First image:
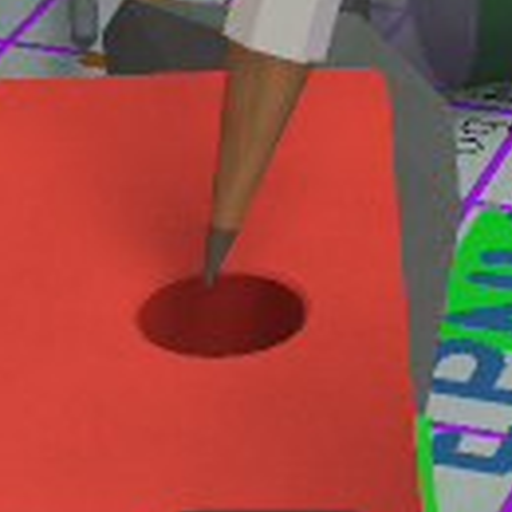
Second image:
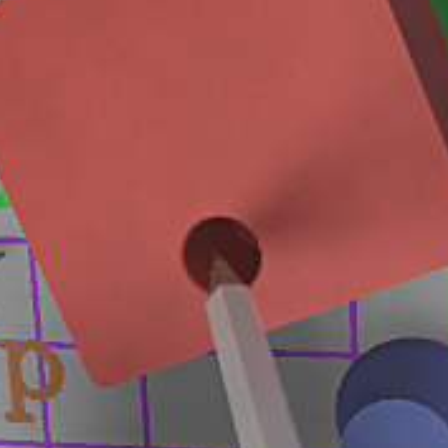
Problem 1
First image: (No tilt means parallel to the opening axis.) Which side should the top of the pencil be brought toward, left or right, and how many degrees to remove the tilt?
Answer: Left, 18°
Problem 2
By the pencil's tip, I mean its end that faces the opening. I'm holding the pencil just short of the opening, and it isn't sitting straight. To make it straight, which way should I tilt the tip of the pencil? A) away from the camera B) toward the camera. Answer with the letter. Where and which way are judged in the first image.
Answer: A
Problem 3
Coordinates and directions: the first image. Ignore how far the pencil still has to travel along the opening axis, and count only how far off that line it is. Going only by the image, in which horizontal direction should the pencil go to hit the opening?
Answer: Rightward
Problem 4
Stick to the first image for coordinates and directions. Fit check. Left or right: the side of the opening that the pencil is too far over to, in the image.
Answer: Left
